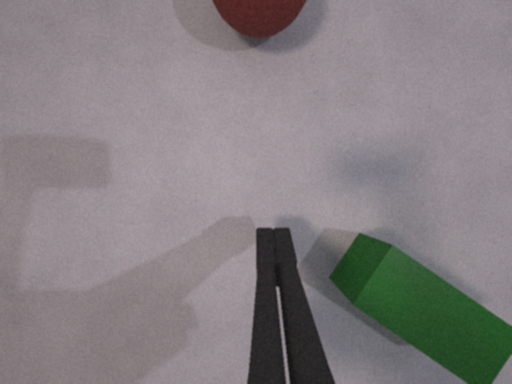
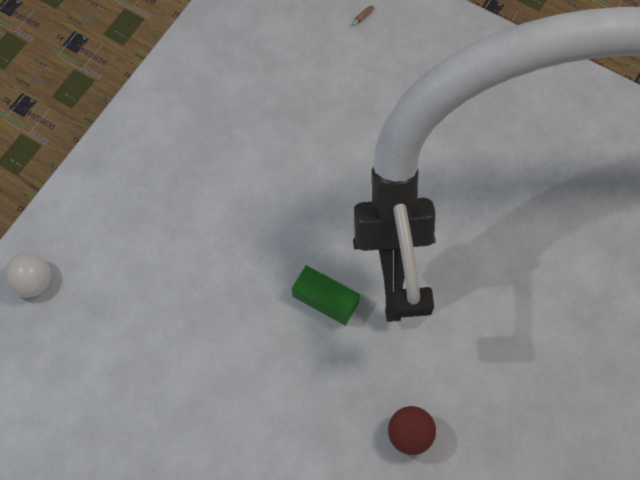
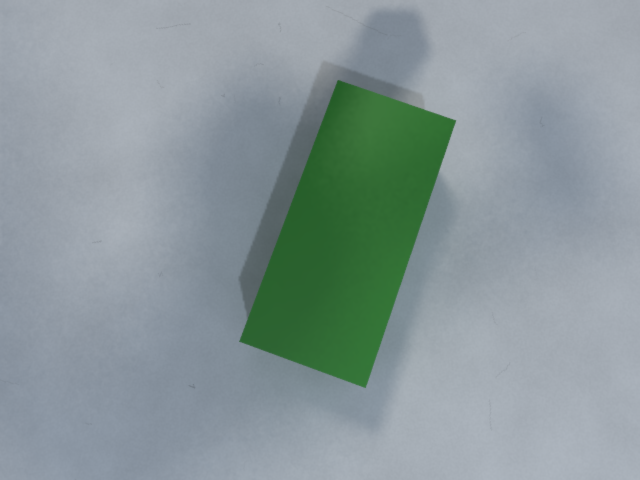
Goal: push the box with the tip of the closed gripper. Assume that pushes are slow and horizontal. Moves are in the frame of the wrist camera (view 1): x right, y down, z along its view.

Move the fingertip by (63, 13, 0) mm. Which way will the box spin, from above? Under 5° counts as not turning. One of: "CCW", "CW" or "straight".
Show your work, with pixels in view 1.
The push goes from (272, 240) to (389, 264).
In view 1, it goes mostly right.
The center of mass is at (412, 302). Projected to the push's height, it's at (423, 309).
The push's line passes above the center of mass.
Pushing right, above the center of mass, turns it clockwise.
Answer: CW

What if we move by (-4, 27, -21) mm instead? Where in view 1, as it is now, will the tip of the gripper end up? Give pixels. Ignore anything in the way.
(267, 311)
